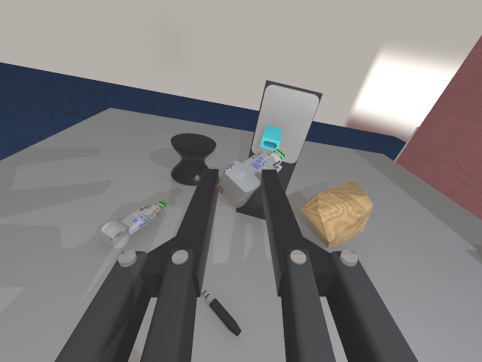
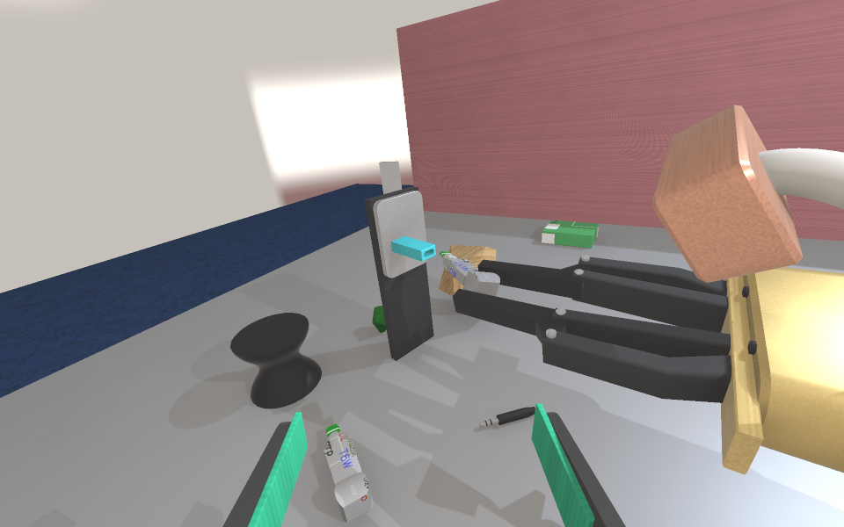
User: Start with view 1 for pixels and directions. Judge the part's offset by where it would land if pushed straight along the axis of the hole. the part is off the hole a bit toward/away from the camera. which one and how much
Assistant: away, 3 mm

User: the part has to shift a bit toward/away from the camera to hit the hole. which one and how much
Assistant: toward, 3 mm

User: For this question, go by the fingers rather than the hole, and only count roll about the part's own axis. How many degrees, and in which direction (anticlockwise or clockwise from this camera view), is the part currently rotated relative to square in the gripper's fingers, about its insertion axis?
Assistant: 29°, clockwise

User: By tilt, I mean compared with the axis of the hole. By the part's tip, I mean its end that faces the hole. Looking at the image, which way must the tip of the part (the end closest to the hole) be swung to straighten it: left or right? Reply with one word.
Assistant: left

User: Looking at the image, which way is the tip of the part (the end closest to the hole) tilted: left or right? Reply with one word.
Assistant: right

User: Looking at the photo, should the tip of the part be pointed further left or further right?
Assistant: It should be pointed further left.

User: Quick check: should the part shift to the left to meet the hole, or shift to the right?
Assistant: It should shift to the left.

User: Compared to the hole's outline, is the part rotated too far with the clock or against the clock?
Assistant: with

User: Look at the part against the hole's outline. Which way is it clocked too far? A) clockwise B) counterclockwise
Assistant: A

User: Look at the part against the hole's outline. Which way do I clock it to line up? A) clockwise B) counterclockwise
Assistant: B
